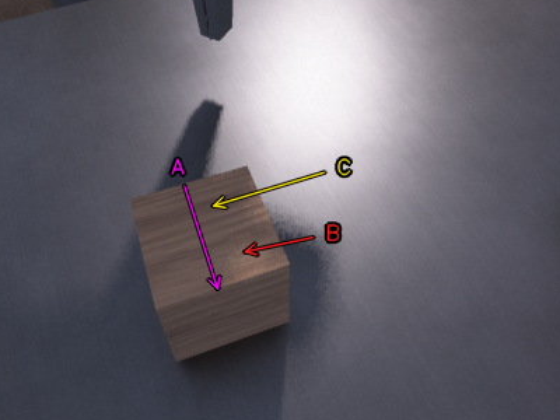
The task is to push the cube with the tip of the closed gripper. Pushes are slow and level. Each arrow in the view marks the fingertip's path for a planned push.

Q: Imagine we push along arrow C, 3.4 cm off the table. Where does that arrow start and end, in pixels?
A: From [324, 172] to [213, 205]

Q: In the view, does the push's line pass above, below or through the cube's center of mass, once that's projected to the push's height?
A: Above it

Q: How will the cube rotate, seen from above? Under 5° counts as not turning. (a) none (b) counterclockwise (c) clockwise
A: b
